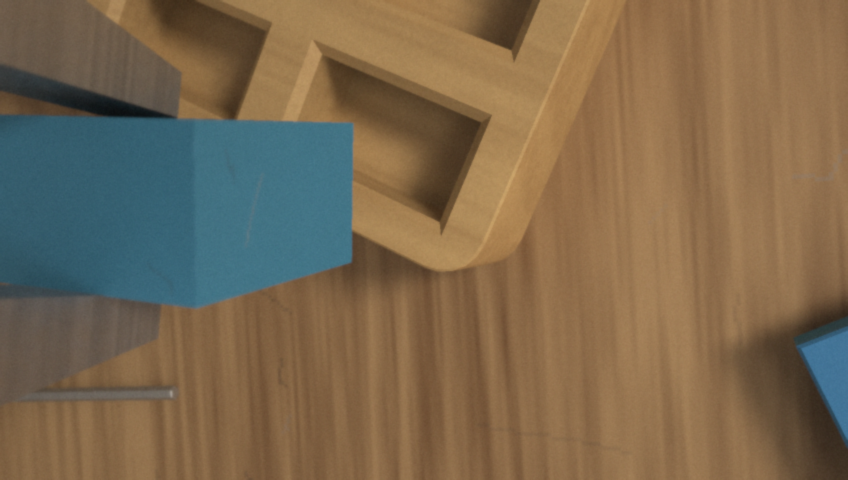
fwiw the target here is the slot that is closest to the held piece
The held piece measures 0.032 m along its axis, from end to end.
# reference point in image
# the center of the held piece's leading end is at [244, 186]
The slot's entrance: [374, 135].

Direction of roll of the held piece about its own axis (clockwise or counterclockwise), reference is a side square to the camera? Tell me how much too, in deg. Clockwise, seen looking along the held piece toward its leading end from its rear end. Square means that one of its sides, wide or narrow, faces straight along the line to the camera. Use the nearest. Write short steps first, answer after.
Across its leading end, its midline runs from [244, 119] to [244, 251]
Square to the camera, that would run from [236, 120] to [252, 251]
So it's rolled about 8° clockwise
=> Clockwise, 8 degrees

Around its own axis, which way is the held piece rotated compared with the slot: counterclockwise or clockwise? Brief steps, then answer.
Across its leading end, its midline runs from [244, 119] to [244, 251]
Matched to the slot, that would run from [263, 124] to [225, 245]
So it's rolled about 20° counterclockwise
=> Counterclockwise

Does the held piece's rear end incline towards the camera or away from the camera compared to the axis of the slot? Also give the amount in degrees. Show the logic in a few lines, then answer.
Leading end at [244, 186]
30 mm back along its center line: [80, 203]
If it were straight, that would be at [87, 177]
The difference has a component of 4.6 px away from the camera
At about 7.35 px/mm, that's 4.6 / 7.35 = 0.6 mm
Its rear end leans asin(0.6 / 30) = 1° that way, so its leading end points towards the camera
=> Away, 1 degree

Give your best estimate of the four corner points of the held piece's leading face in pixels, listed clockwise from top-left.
[146, 117], [353, 122], [351, 262], [148, 242]

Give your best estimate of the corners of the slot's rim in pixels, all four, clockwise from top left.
[316, 52], [477, 121], [435, 222], [281, 148]

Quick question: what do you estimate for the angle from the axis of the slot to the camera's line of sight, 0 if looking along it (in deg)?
25 degrees

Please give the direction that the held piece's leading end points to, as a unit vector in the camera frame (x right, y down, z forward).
[0.39, -0.12, 0.91]

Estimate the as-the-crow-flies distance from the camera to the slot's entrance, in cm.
16.0 cm

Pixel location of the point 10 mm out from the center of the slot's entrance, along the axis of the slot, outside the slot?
[351, 130]

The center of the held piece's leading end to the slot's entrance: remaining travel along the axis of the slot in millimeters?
43.4 mm

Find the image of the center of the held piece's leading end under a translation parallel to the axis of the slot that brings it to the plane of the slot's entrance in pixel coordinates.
[374, 193]

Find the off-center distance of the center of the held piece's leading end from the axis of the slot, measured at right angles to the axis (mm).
11.0 mm
